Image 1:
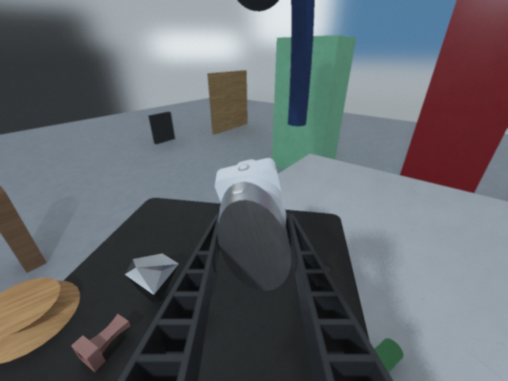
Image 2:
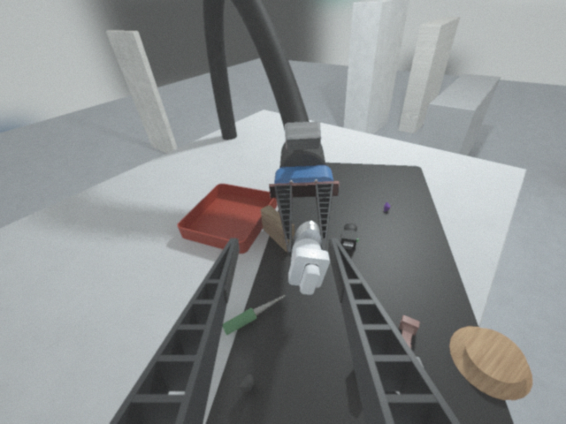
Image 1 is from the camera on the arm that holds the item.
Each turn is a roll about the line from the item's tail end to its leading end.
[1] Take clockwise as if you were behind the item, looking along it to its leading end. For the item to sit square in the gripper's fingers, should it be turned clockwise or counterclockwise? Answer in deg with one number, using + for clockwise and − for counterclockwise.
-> 14

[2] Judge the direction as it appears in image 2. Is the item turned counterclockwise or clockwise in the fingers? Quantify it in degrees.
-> clockwise, 14 deg

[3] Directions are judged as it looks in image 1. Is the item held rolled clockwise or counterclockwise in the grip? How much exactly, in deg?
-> counterclockwise, 14 deg

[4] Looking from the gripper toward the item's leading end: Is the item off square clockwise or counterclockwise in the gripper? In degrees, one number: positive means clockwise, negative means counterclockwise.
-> -14
